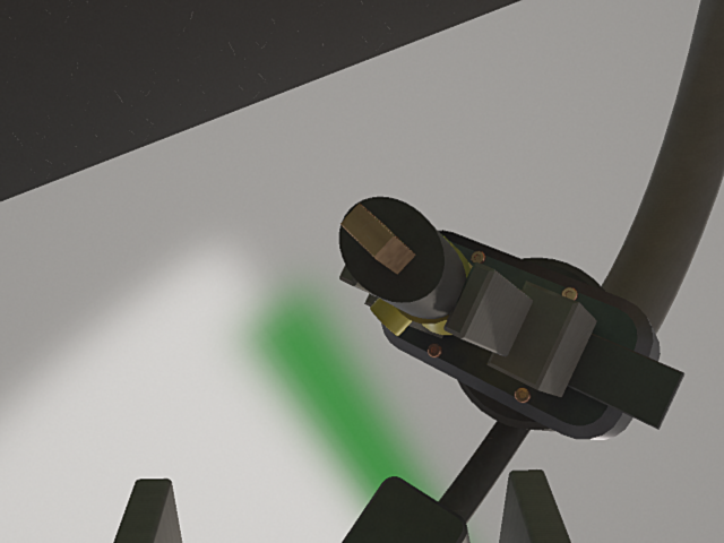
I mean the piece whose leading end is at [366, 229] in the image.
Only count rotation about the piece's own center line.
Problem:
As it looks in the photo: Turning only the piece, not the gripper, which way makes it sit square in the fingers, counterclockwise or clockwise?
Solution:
Counterclockwise
